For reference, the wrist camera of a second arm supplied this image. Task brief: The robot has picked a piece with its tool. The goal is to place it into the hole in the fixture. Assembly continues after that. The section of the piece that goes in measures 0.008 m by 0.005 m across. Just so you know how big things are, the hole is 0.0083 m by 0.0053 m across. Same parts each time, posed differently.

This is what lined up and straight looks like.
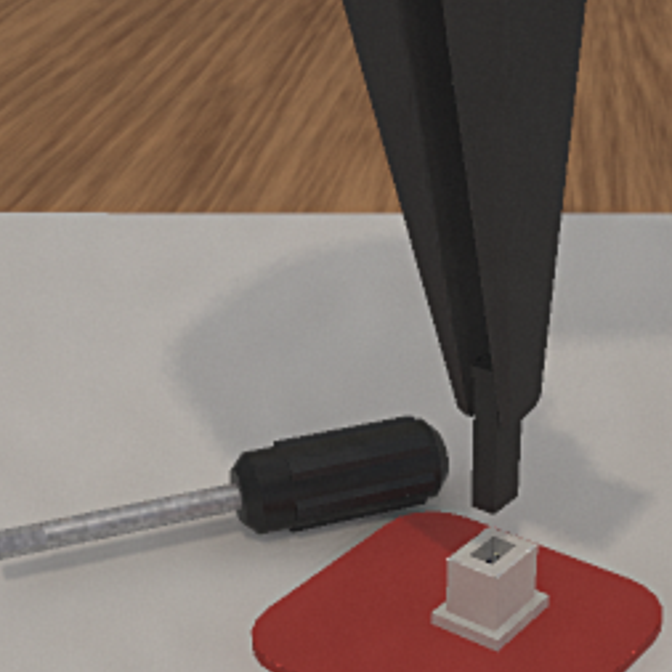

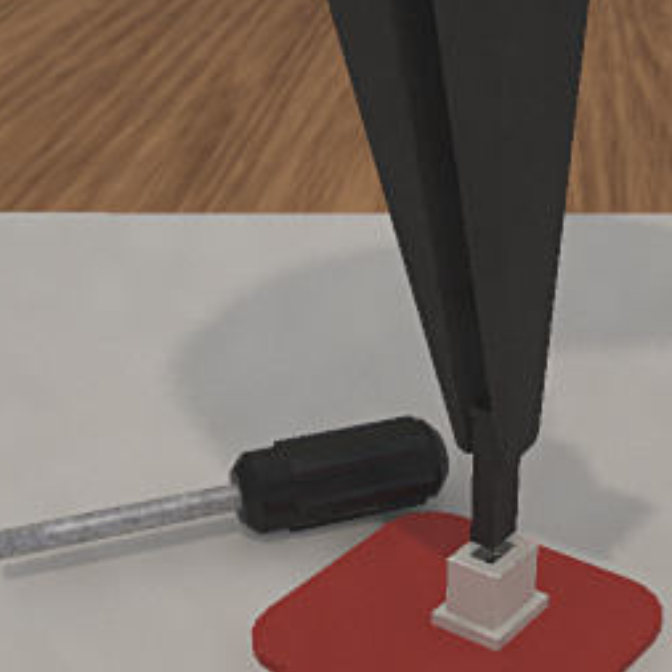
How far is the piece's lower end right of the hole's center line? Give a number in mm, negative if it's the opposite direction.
0.0

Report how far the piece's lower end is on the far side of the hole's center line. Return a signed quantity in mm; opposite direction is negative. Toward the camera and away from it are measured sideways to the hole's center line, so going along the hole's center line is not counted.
0.0

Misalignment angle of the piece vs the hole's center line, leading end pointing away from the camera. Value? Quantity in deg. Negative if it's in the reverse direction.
0

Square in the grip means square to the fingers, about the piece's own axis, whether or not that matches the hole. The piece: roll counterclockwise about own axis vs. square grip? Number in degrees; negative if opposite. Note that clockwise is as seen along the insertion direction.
0

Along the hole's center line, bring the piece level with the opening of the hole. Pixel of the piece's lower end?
[493, 550]

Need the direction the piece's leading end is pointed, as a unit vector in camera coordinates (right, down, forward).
[0.00, 0.82, 0.58]

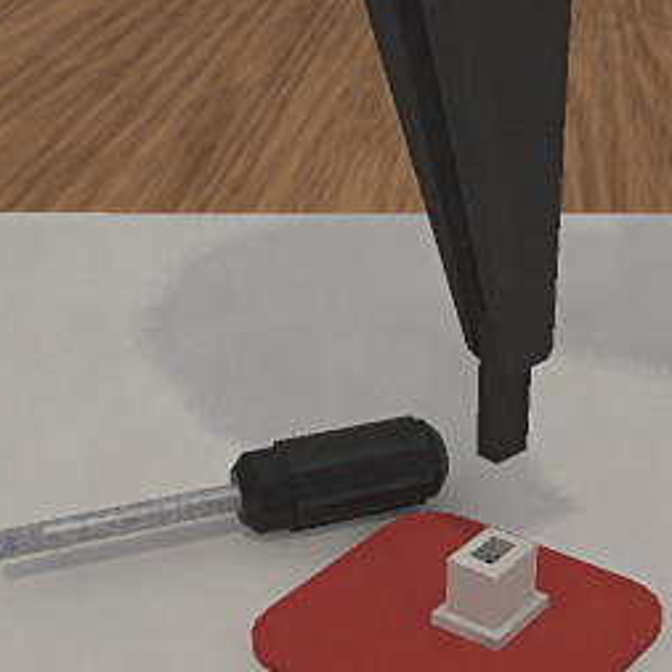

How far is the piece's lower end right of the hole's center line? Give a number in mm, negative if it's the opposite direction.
0.9

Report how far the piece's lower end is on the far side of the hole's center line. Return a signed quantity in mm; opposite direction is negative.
1.3

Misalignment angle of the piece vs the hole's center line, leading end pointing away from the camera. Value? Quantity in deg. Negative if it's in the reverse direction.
0

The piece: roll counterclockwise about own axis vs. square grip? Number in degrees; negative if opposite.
10

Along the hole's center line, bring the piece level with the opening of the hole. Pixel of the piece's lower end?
[497, 546]

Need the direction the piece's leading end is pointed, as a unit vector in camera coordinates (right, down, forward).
[0.00, 0.82, 0.58]

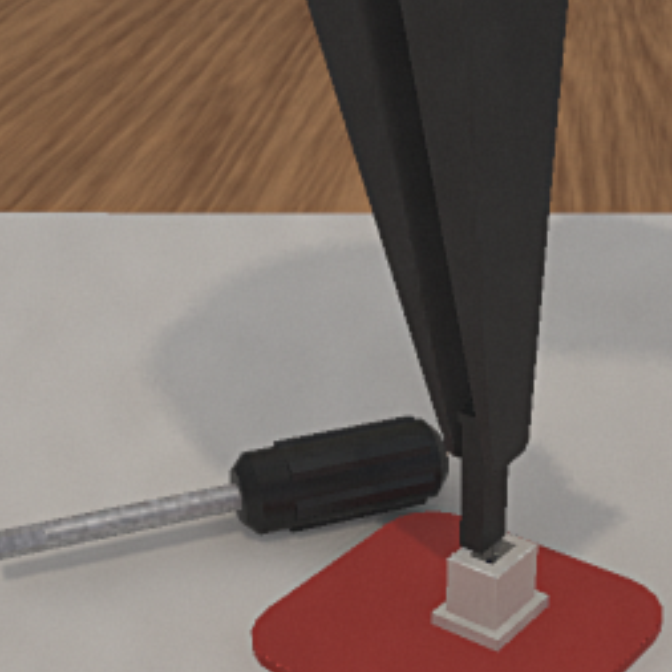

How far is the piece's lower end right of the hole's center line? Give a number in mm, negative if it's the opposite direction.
-2.0

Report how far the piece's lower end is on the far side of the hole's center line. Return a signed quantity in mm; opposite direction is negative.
1.7

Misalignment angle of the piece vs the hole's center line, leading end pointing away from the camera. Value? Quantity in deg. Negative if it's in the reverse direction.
0

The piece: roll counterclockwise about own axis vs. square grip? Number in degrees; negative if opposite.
6

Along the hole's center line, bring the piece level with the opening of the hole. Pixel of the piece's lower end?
[482, 544]

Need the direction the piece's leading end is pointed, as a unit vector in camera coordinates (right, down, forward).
[0.00, 0.82, 0.58]

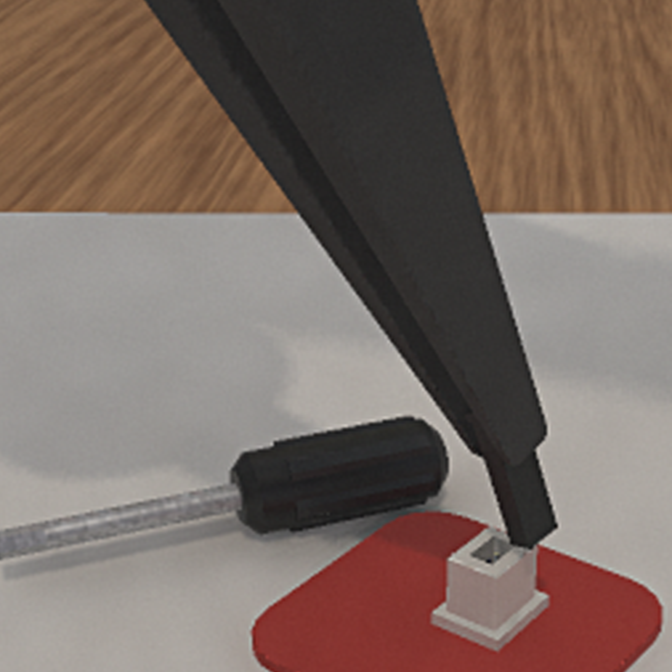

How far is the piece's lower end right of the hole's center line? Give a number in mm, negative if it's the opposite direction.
7.7

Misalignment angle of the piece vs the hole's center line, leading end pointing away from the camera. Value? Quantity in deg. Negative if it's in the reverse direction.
-3

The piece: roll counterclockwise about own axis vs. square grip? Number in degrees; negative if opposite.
4

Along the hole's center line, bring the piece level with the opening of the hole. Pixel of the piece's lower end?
[534, 551]

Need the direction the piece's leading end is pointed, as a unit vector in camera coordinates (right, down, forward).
[0.29, 0.82, 0.49]

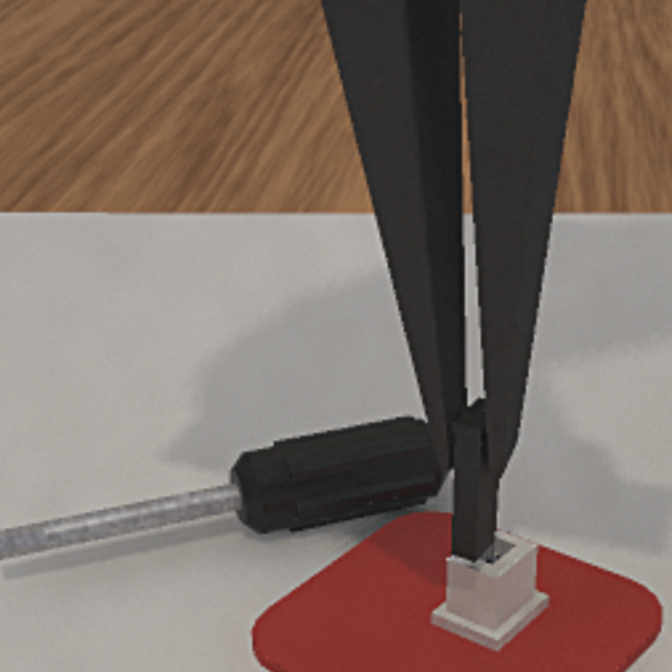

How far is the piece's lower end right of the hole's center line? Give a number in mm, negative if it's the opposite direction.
-3.7

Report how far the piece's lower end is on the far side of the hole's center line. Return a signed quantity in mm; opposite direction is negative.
-5.8

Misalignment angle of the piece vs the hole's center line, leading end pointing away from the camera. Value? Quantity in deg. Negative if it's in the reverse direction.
4

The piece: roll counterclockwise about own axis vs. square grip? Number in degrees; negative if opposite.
-10

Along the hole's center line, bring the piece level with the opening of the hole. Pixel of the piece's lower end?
[472, 566]

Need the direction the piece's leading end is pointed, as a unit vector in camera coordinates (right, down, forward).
[-0.02, 0.78, 0.63]

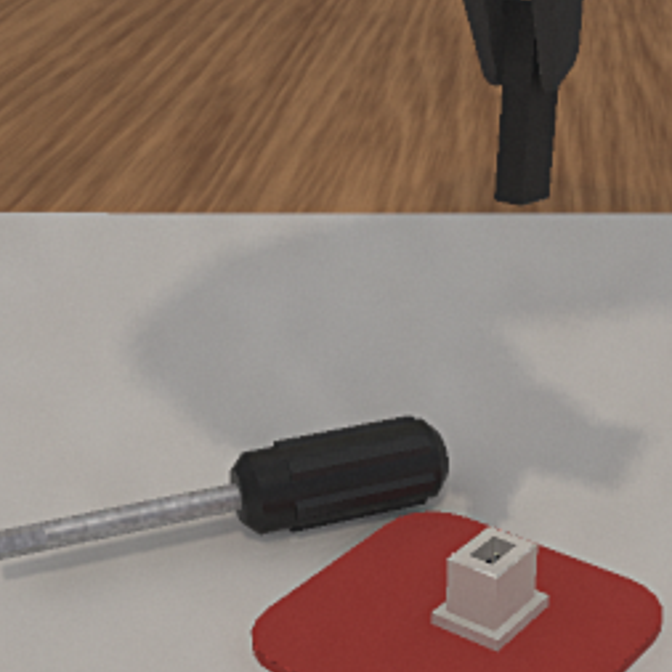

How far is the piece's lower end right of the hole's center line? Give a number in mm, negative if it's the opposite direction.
2.4

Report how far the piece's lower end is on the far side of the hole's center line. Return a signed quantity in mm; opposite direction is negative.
-5.0

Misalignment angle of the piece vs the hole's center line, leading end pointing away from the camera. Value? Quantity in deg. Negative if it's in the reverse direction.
-7

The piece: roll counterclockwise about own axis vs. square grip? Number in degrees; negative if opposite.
-9

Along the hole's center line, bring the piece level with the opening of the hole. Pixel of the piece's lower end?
[505, 565]

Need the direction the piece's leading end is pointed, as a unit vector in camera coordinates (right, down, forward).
[-0.05, 0.88, 0.47]

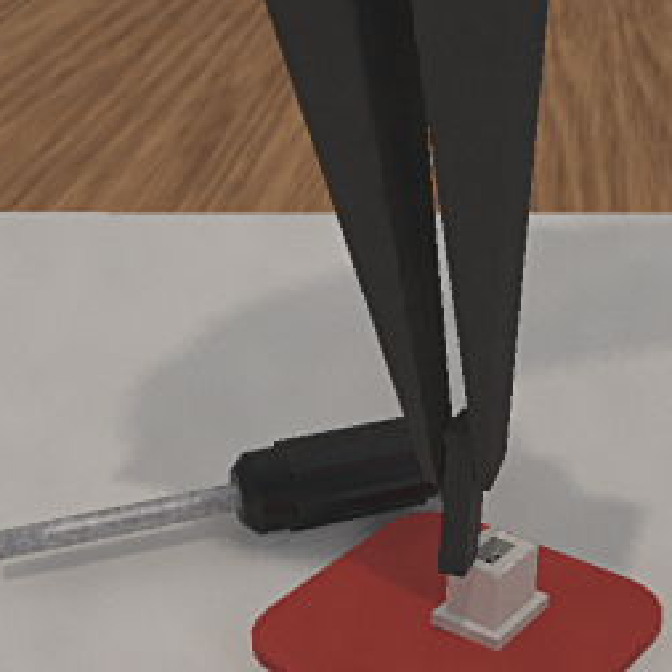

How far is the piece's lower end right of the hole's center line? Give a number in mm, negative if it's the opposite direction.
-6.3

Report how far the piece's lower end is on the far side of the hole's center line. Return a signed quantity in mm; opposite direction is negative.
-11.5

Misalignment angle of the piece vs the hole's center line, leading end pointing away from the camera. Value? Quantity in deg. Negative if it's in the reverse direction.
-1

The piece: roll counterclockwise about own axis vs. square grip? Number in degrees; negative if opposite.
0

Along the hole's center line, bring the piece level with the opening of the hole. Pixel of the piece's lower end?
[457, 584]

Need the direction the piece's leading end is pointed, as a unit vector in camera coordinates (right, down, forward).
[-0.05, 0.83, 0.56]
